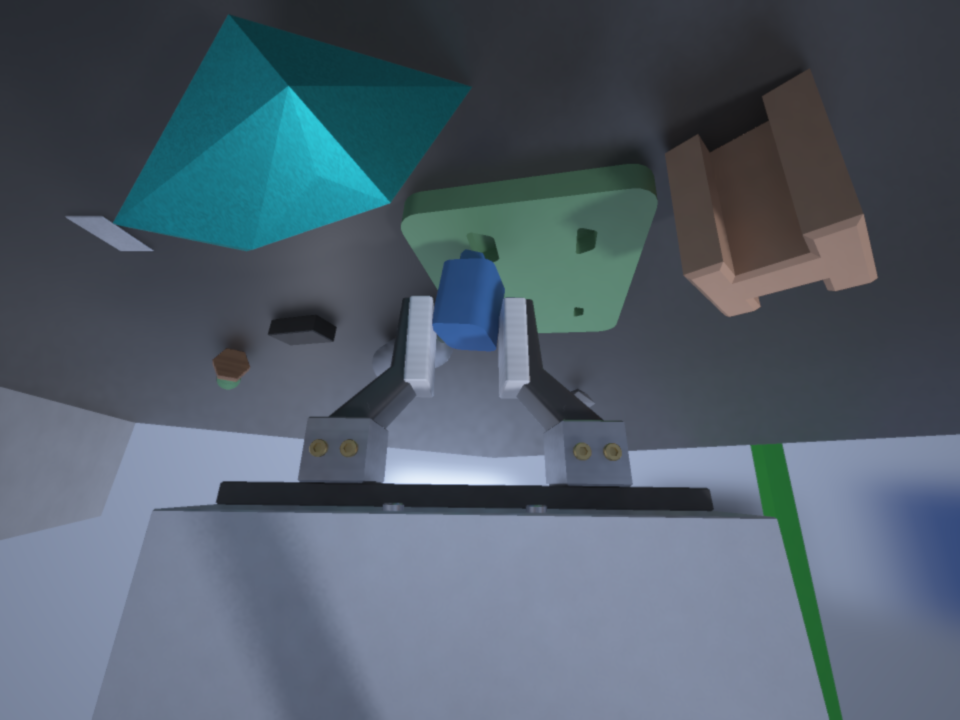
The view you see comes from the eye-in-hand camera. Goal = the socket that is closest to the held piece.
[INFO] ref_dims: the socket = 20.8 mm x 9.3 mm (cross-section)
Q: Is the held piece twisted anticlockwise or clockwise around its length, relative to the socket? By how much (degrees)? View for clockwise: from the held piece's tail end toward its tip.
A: Anticlockwise, 4.0°
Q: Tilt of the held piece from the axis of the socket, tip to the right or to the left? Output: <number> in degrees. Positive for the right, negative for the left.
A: 5.7
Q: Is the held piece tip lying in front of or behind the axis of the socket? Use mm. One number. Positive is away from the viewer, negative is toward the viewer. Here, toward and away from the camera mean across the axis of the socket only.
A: 0.0
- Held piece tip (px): (478,261)
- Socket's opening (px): (484,250)
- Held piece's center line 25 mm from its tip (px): (467,324)
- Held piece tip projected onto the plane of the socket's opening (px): (479,249)
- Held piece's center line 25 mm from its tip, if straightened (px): (474,324)
